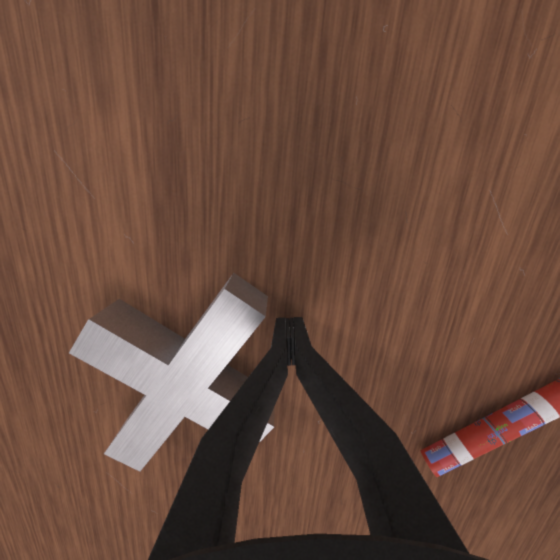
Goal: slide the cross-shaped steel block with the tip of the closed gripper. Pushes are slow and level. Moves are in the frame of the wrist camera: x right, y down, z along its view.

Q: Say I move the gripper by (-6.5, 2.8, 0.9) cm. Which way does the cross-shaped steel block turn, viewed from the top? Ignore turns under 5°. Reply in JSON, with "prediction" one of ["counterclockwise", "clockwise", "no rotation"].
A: {"prediction": "no rotation"}

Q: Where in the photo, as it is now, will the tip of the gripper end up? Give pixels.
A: (179, 374)

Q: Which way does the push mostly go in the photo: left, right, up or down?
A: left
